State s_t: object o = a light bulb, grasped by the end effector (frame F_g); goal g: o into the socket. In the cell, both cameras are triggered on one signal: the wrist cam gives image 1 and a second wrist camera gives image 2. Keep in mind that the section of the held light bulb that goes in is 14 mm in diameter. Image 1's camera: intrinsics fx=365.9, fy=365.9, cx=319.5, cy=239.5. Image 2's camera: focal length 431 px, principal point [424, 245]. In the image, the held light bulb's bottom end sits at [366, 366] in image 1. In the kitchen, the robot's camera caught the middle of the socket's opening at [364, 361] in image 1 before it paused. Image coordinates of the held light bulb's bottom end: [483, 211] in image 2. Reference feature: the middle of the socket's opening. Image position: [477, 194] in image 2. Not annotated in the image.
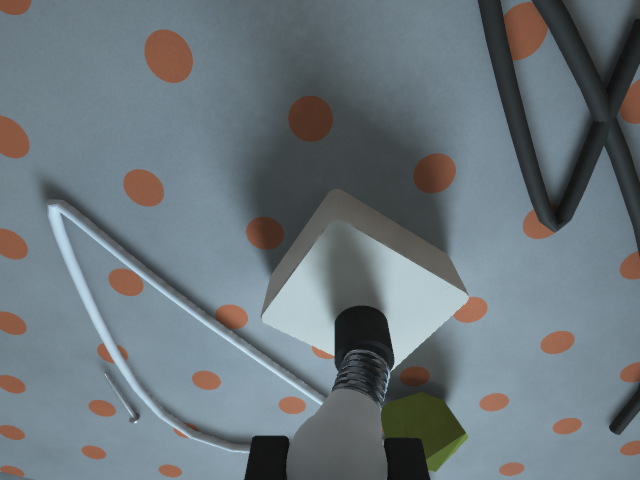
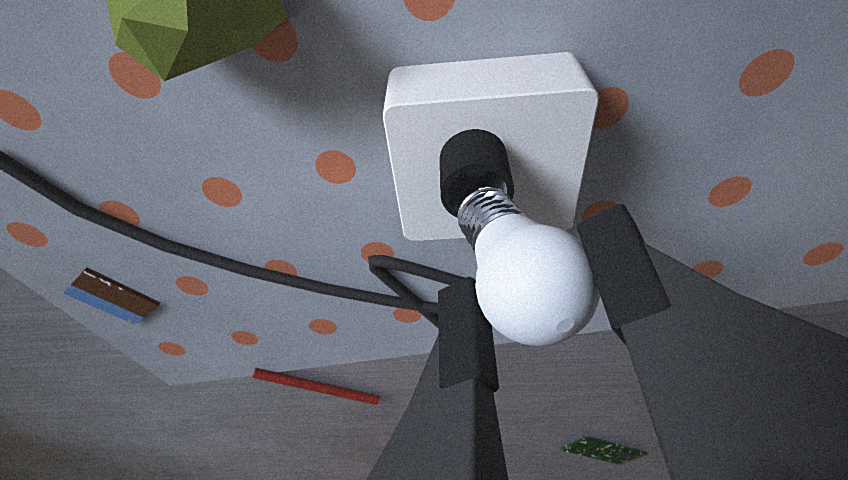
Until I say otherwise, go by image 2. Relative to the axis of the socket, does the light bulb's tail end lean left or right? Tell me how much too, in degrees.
16 degrees right
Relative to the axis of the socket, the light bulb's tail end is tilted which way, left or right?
right
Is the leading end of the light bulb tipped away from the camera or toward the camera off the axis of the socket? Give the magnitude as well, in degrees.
9 degrees away
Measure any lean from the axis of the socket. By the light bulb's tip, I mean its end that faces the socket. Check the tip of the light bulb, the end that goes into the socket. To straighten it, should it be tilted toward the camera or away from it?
Toward the camera
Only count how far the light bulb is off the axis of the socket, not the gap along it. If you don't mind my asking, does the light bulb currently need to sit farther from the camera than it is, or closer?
closer
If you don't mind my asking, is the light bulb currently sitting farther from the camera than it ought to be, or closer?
farther
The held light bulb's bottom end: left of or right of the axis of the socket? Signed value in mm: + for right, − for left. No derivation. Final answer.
1.1
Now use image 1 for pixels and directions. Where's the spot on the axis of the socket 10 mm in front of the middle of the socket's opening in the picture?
[367, 390]
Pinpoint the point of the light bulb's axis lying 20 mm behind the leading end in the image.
[347, 429]
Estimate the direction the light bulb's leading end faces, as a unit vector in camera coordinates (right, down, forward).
[0.34, -0.49, 0.81]
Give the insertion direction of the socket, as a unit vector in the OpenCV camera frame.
[0.03, -0.50, 0.86]
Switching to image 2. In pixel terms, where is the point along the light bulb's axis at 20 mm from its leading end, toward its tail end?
[517, 258]
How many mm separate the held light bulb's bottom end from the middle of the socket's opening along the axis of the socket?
4.0 mm
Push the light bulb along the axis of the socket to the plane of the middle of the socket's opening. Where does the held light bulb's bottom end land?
[482, 201]
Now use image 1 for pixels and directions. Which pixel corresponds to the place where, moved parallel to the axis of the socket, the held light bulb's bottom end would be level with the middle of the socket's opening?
[365, 355]
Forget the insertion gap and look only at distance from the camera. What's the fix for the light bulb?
Move it away from the camera.
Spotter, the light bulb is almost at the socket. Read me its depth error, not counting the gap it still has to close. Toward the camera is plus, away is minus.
+2.6 mm
